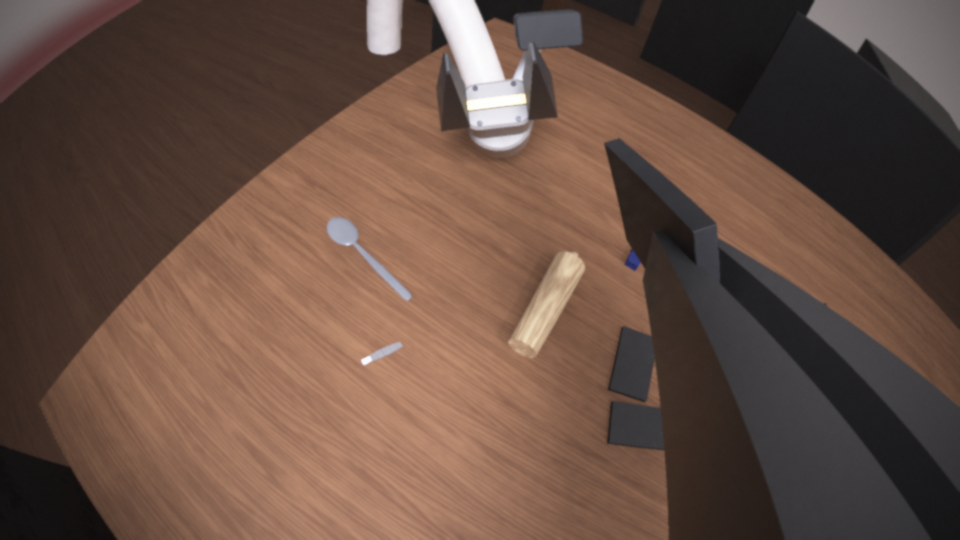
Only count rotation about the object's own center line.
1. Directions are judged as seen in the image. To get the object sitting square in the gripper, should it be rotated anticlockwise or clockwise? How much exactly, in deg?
clockwise, 21°
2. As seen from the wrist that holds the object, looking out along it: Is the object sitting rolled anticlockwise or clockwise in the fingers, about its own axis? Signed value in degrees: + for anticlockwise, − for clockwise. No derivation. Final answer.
21
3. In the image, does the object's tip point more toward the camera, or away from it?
away
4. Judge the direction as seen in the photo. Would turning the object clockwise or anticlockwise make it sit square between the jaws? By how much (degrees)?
clockwise, 21°
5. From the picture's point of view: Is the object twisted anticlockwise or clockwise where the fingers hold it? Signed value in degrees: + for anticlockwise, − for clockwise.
21
